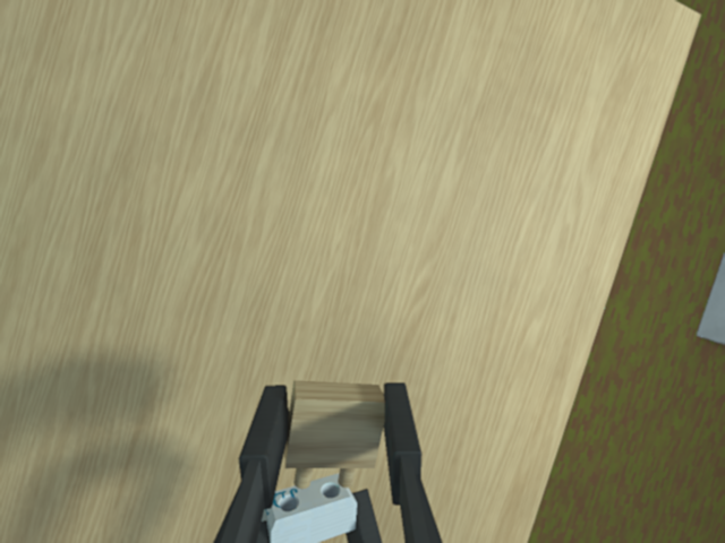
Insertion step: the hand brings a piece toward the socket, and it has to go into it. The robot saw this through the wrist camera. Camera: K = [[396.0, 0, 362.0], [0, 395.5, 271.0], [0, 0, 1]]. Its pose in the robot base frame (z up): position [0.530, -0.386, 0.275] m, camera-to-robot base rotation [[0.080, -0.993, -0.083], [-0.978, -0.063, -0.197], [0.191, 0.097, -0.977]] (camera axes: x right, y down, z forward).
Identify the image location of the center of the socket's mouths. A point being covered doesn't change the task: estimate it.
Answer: (310, 496)
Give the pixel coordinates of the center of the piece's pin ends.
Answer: (323, 483)
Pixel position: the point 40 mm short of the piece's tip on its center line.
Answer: (339, 397)
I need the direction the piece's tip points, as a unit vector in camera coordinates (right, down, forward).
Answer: [-0.17, 0.96, 0.22]
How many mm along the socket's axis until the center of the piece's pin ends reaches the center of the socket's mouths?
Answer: 7.5 mm
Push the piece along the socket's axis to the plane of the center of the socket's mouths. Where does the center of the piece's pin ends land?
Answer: (323, 498)
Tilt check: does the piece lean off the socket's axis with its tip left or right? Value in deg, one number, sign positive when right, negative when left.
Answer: -6
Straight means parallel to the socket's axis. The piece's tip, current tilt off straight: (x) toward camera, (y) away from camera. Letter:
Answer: x
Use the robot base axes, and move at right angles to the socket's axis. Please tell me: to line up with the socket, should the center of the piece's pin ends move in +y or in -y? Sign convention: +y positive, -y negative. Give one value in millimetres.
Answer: 5.3
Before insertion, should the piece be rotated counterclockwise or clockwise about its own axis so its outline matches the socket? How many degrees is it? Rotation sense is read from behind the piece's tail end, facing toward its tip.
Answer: counterclockwise, 13 degrees
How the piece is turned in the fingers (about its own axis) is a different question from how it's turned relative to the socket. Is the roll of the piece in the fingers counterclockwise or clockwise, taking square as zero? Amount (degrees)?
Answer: counterclockwise, 11 degrees
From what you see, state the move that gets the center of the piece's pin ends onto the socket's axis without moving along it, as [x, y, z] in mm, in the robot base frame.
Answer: [0.0, 5.3, -1.4]
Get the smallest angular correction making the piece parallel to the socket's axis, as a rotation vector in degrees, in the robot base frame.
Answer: [-1, -2, 6]
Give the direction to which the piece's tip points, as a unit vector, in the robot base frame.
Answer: [-0.99, 0.07, -0.15]
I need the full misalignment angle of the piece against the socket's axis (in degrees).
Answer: 7 degrees
